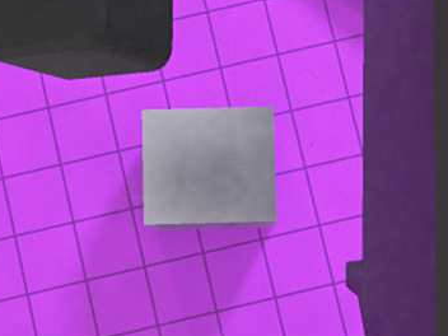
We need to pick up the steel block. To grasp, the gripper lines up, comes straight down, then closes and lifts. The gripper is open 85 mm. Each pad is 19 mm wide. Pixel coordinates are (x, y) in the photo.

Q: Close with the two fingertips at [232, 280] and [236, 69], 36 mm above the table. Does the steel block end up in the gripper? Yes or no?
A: Yes
